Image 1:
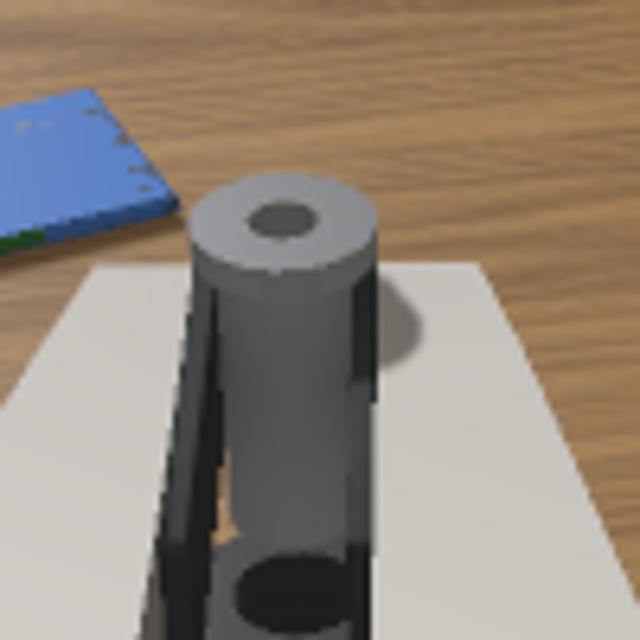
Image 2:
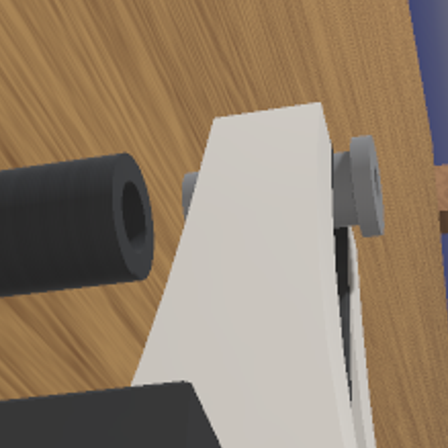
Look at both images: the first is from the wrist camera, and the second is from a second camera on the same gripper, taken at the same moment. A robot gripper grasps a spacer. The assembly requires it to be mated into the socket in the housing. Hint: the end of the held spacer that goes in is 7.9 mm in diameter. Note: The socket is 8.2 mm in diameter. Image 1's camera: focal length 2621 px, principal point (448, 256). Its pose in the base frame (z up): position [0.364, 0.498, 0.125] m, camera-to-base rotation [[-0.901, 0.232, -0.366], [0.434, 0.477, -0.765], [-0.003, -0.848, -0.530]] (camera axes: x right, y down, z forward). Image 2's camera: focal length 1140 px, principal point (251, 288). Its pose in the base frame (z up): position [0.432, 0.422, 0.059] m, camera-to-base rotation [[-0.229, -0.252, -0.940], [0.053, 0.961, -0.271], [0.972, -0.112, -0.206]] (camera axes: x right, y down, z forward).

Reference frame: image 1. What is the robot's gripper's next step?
It's lined up and straight, so guide it straight in.

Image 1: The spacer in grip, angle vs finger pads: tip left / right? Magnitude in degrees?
0 deg
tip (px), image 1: (294, 507)
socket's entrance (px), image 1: (298, 592)
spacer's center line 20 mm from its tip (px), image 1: (283, 226)
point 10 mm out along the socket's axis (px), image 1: (292, 463)
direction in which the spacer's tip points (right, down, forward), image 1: [0.00, 0.85, 0.53]
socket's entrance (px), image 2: (134, 216)
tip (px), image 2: (192, 209)
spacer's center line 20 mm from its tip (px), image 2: (373, 185)
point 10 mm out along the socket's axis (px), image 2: (221, 205)
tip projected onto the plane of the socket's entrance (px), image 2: (134, 216)
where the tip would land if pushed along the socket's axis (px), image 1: (297, 592)
